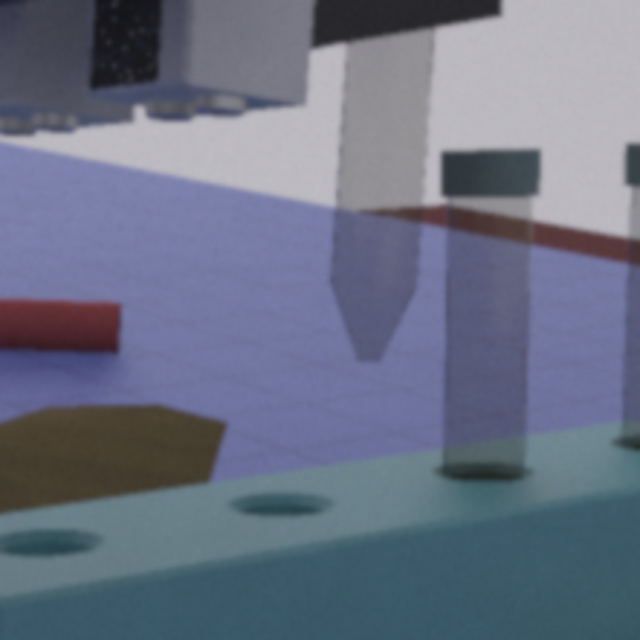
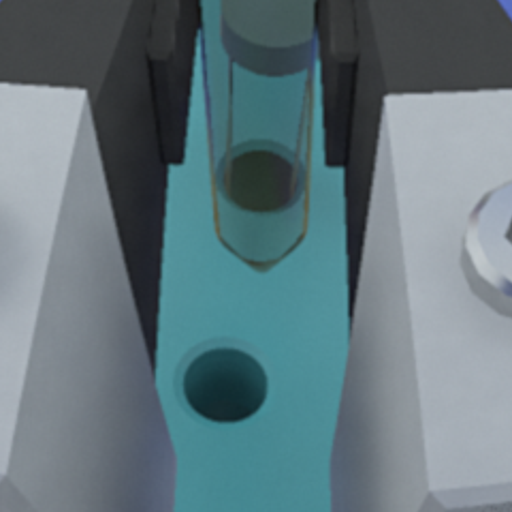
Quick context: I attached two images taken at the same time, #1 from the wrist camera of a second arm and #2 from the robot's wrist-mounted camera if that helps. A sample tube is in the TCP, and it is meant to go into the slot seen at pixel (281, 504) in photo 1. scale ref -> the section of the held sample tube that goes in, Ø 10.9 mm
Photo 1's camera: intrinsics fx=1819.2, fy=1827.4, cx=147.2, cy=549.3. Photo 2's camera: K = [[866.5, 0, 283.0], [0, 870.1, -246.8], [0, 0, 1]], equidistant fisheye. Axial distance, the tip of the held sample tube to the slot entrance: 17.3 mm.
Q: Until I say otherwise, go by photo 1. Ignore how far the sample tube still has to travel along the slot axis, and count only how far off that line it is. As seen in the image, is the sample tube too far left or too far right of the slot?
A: Too far right
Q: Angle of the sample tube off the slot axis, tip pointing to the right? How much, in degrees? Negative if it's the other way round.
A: -4
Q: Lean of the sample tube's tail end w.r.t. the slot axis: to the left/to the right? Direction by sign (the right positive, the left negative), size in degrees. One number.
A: +4
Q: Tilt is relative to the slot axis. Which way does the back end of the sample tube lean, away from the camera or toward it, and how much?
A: Away from the camera, 8 degrees.
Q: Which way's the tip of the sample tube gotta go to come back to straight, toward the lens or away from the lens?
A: Away
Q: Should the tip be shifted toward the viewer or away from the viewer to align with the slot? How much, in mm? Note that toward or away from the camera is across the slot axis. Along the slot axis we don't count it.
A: toward, 5.2 mm
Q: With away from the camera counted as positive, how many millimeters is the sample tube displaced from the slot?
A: 5.2 mm
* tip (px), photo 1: (368, 362)
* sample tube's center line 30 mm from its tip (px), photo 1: (384, 121)
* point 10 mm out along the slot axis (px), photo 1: (281, 426)
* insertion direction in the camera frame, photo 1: [0.02, 0.97, 0.23]
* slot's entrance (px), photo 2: (225, 382)
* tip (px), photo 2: (261, 264)
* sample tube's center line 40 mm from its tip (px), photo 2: (258, 43)
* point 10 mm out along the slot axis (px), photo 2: (226, 363)
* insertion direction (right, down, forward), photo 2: [-0.06, 0.83, 0.55]
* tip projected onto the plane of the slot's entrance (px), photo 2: (256, 309)
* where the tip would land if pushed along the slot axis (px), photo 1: (367, 495)
